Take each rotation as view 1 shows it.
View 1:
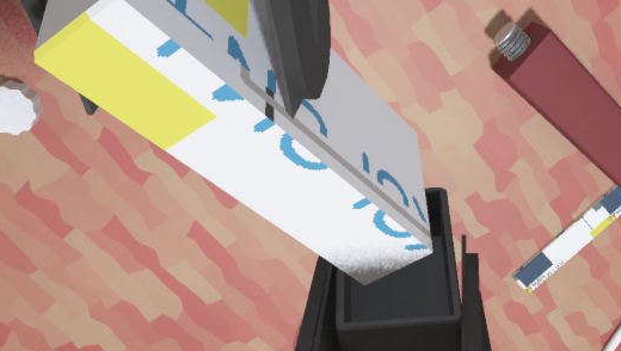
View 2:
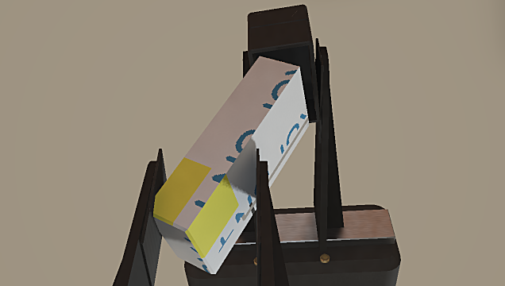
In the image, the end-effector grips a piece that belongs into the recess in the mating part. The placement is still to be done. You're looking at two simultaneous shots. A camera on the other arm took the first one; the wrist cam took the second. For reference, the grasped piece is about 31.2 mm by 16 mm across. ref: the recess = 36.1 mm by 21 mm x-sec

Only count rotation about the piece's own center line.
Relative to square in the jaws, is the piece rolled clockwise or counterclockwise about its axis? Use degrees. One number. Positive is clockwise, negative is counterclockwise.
-13.0
